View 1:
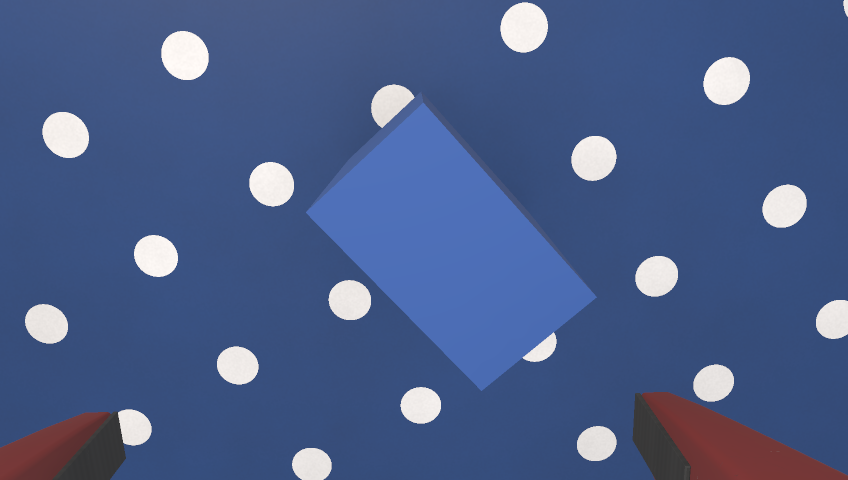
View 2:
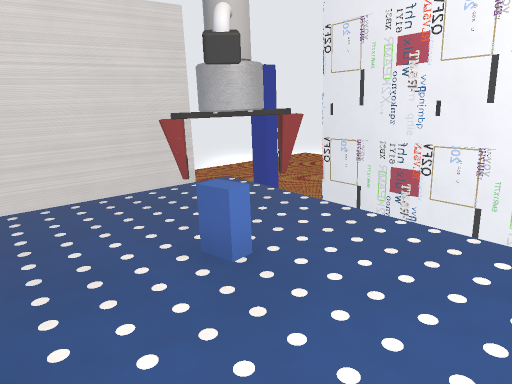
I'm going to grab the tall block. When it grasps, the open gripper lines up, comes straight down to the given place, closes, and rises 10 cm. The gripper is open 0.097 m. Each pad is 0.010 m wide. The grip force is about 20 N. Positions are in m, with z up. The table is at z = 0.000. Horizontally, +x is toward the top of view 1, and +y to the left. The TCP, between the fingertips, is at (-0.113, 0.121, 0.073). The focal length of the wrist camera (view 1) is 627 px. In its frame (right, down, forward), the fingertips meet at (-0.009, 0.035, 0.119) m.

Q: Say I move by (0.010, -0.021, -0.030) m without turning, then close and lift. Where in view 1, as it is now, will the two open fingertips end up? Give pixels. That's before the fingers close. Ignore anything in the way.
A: (265, 323) and (683, 308)

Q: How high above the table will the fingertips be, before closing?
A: 0.043 m

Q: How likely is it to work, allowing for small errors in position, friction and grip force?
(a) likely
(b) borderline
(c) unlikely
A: c
